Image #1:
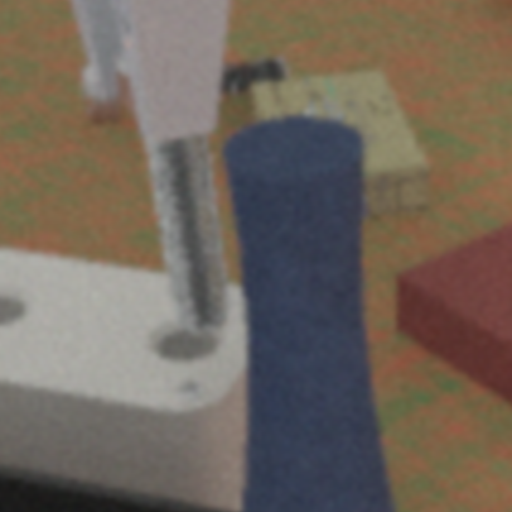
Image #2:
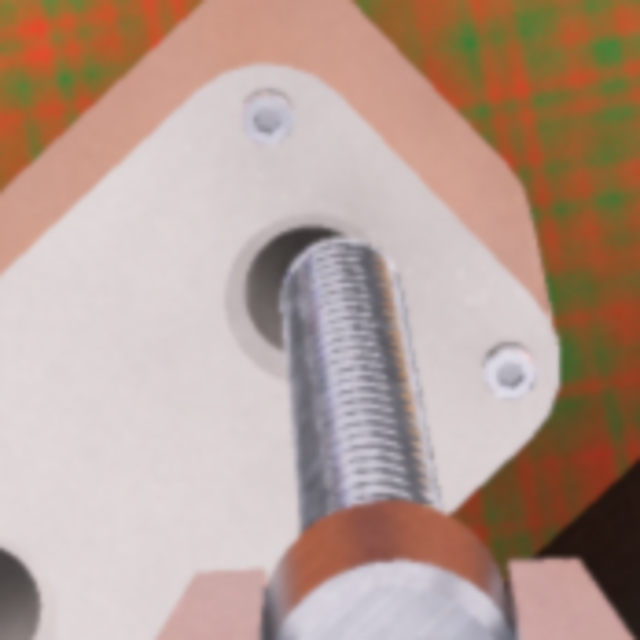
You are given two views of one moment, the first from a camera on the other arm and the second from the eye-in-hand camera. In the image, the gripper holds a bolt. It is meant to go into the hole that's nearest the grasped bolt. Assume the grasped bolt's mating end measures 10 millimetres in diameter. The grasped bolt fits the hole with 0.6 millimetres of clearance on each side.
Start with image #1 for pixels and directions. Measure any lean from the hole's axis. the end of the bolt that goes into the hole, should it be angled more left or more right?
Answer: left
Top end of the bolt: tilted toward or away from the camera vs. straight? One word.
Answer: toward
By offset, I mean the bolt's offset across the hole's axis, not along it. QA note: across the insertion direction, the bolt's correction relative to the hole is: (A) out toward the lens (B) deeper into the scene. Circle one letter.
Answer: B
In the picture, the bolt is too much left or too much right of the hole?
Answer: Too much right
